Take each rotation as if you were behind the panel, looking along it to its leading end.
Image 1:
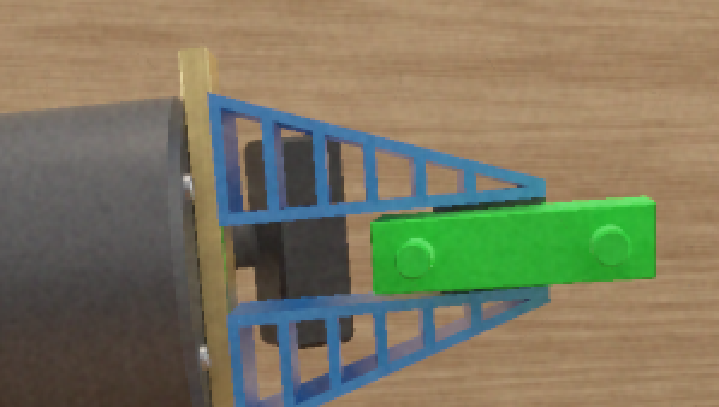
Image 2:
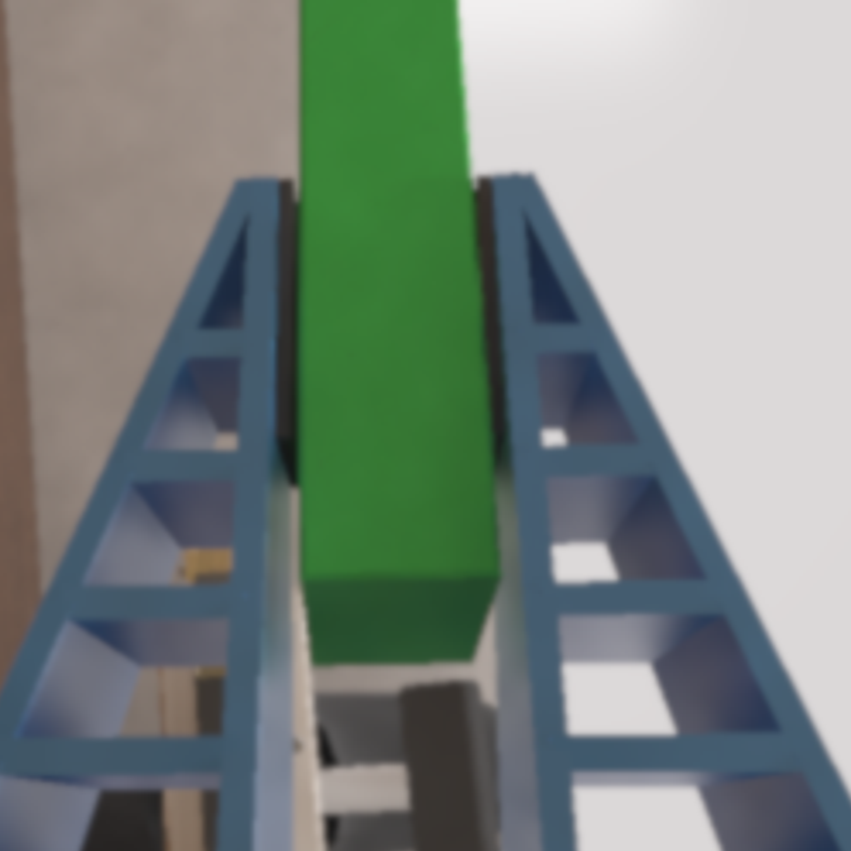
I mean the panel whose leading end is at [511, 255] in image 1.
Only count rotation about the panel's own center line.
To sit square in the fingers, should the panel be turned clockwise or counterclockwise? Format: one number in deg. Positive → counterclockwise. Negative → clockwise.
-1
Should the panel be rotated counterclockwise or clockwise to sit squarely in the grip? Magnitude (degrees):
clockwise, 1°
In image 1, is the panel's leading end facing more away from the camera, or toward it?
toward
